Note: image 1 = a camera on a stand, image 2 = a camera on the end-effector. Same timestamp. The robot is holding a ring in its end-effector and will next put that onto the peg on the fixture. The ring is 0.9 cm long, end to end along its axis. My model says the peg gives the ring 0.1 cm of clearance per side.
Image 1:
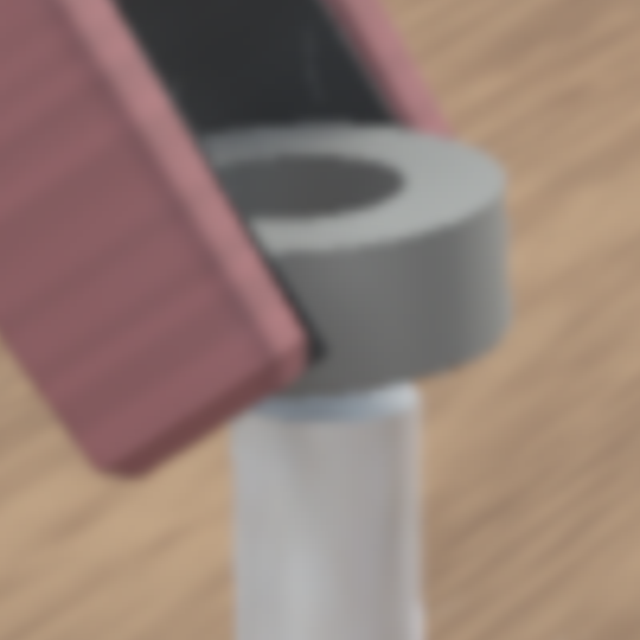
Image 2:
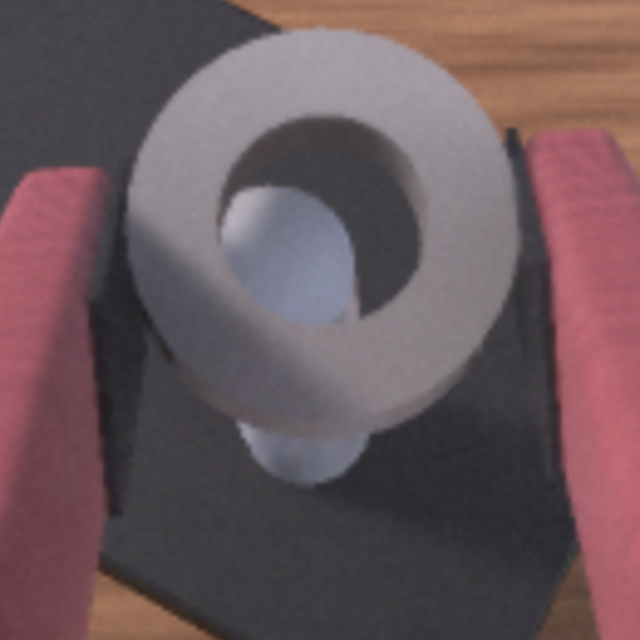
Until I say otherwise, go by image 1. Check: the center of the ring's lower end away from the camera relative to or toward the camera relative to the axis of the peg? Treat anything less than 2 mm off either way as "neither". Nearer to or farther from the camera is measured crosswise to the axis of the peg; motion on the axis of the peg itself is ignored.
toward
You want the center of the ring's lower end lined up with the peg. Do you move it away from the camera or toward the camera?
away
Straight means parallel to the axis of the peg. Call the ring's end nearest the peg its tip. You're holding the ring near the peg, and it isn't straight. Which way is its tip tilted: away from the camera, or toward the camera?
away
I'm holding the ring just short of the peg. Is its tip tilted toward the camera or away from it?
Away from the camera.
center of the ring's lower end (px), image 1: (302,333)
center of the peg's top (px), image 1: (324,396)
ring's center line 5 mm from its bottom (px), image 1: (297,251)
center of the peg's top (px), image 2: (270,268)
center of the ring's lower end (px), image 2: (321,247)
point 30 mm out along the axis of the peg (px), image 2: (243,153)
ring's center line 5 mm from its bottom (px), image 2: (322,231)
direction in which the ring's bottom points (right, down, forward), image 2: [-0.03, 0.40, 0.91]
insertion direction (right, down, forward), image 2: [0.02, 0.42, 0.91]
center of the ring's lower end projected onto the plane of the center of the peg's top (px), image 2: (323,263)
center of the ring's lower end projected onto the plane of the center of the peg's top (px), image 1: (304,412)
